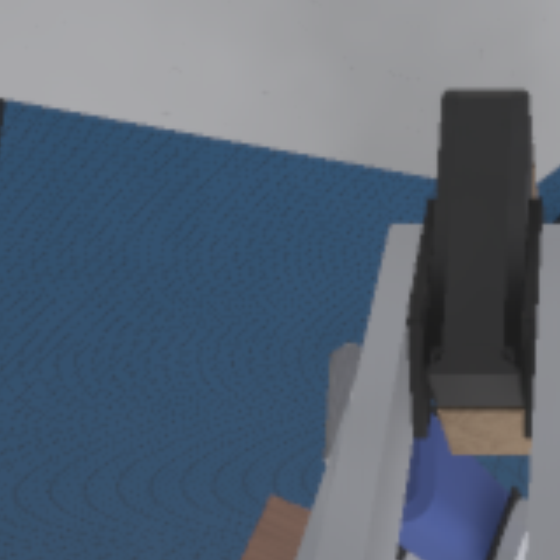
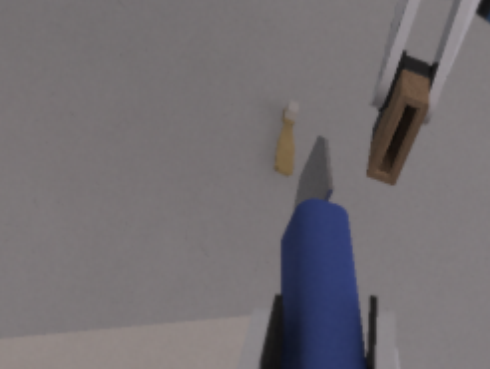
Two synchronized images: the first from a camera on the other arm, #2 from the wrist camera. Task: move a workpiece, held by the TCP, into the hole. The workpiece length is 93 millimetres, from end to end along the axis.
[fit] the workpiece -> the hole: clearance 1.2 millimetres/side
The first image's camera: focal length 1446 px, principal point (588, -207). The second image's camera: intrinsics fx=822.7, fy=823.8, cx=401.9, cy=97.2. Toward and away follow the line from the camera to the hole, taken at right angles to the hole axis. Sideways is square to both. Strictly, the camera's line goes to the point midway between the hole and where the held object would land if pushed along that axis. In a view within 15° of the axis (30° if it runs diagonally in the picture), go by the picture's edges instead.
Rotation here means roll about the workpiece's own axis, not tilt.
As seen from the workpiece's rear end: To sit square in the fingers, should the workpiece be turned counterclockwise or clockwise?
counterclockwise
